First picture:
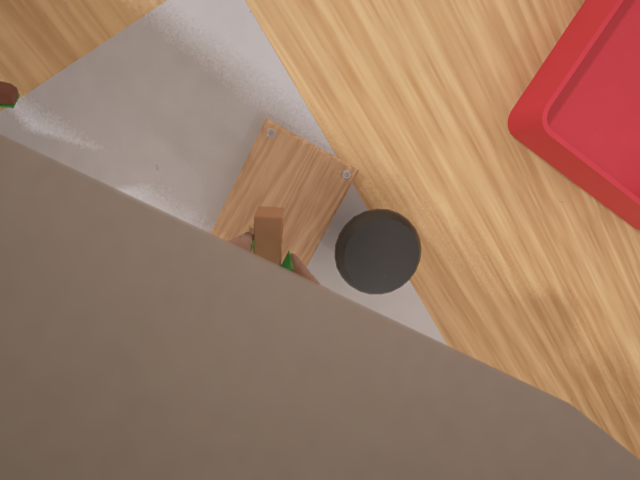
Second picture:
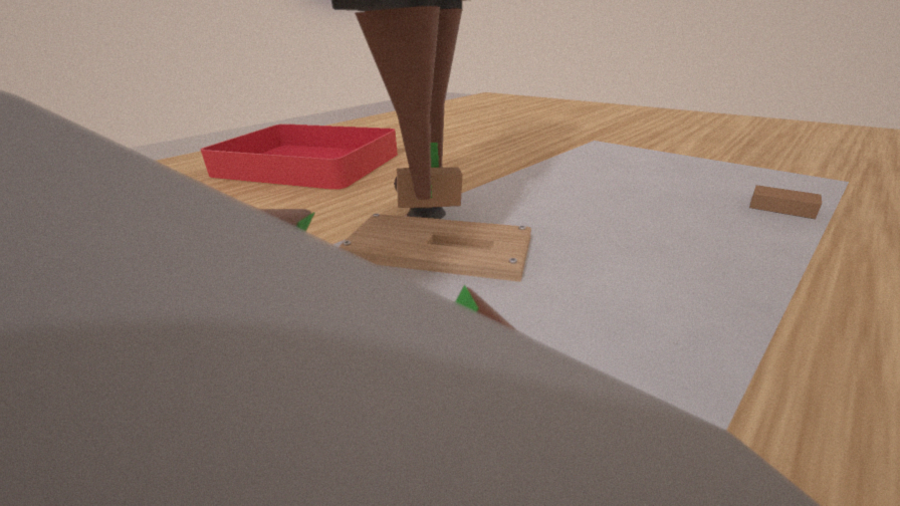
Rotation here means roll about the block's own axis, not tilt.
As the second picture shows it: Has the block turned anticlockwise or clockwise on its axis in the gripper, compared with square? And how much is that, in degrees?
anticlockwise, 24°
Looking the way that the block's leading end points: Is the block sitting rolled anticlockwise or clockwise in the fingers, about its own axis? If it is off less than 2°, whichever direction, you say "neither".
anticlockwise
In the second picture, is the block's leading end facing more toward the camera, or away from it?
away
